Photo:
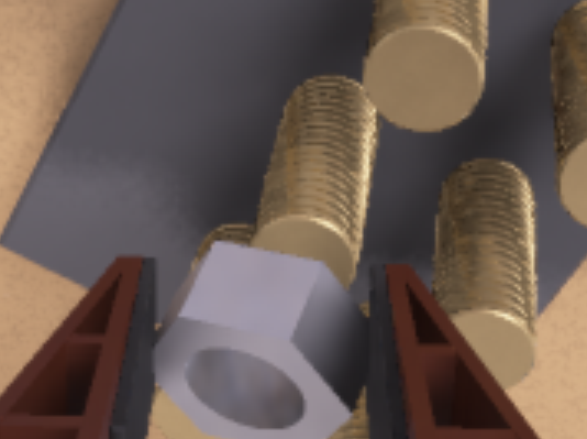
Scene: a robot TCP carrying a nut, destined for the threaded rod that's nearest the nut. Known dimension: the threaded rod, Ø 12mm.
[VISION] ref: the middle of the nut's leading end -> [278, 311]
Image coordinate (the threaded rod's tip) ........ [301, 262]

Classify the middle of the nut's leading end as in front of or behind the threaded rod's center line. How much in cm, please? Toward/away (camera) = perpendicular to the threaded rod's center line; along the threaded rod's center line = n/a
Behind, 0.13 cm
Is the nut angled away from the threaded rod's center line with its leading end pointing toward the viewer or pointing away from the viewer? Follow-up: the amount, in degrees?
Toward, 17°
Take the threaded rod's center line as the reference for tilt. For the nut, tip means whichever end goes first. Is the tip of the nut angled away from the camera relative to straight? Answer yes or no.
no
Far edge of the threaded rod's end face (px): [292, 305]
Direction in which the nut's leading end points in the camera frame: [0.33, -0.73, 0.60]
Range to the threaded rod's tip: 16.0 cm
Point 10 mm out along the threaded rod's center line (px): [290, 318]
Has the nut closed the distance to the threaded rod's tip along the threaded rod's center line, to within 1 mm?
No
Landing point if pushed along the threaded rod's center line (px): [287, 270]
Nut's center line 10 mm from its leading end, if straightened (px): [264, 372]
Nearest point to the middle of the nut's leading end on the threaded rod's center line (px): [293, 304]
